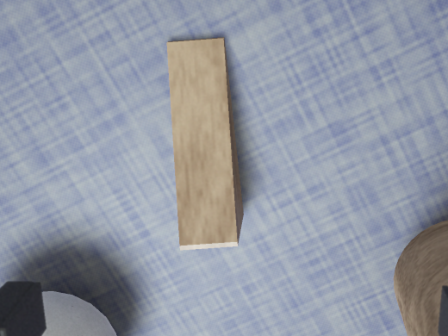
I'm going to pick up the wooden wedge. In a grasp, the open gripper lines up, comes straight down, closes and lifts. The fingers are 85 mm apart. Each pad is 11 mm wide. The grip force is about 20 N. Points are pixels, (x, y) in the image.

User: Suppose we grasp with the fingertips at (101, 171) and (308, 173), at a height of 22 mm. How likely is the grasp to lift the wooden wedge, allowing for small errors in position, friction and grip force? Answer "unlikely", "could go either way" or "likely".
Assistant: could go either way
